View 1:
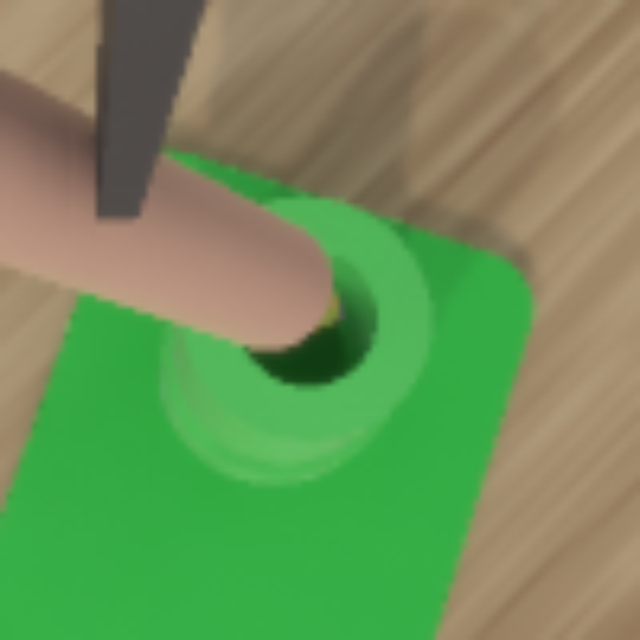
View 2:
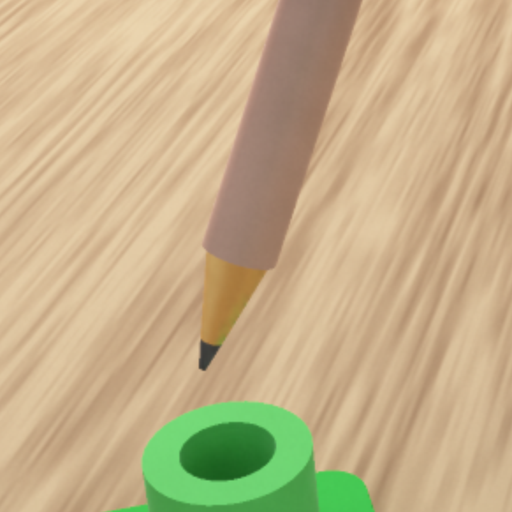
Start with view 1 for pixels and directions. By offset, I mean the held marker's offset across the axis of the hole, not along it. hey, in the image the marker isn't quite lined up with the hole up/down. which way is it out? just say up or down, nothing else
down
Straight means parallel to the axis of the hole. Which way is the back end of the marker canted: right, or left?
It's canted left.
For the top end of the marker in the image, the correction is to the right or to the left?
right
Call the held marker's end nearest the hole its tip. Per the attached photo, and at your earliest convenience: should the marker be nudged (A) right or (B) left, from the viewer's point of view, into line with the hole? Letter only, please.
B
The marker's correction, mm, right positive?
-2 mm
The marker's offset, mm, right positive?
2 mm
